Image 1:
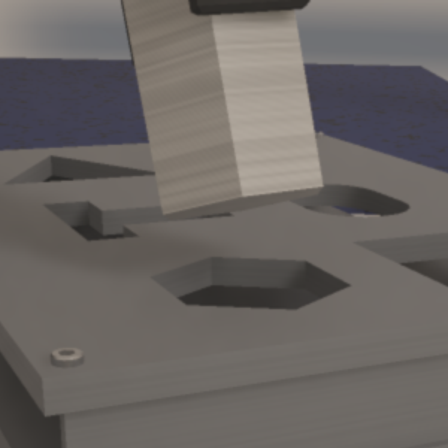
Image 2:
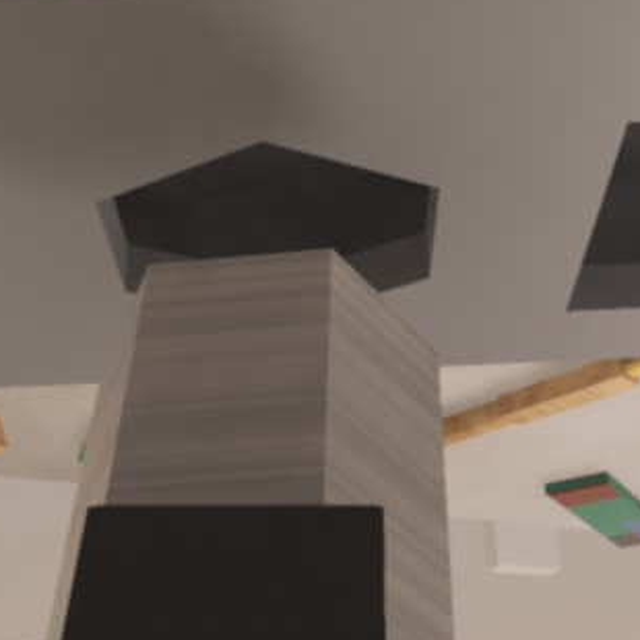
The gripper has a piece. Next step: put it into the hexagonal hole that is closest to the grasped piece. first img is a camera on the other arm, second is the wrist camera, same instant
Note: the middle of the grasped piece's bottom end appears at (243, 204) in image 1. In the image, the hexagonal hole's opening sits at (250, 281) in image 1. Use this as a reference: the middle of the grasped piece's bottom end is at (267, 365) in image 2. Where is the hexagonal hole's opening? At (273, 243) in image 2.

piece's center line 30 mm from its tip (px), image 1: (216, 48)
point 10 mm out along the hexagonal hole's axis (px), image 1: (250, 232)
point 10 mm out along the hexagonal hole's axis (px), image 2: (275, 324)
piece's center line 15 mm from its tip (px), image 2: (258, 482)
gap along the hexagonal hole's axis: 15.4 mm
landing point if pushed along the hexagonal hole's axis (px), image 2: (264, 236)
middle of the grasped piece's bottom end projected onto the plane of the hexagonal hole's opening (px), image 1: (243, 279)
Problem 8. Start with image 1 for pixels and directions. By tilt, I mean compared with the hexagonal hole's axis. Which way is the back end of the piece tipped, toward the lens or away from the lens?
Away from the lens
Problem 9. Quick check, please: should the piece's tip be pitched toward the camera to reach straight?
No
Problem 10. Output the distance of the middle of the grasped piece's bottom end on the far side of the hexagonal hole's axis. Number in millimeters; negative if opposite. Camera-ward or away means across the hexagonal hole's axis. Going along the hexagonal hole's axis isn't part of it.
1.2
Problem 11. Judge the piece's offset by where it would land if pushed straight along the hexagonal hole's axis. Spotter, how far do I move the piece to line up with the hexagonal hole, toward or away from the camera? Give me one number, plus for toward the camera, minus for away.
+1.2 mm
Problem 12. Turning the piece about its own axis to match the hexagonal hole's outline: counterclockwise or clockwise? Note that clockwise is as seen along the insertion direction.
counterclockwise
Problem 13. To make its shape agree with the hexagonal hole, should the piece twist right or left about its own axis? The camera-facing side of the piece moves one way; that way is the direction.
right
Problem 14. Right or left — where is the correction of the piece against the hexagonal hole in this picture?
Right
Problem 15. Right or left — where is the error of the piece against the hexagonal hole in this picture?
Left
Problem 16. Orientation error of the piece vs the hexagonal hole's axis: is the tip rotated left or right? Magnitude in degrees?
right, 11 degrees
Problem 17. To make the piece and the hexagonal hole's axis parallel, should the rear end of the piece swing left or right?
right
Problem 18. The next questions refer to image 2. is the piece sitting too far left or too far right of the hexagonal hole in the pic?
too far left
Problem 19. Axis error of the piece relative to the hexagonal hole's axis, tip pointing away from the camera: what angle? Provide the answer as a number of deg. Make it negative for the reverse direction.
19
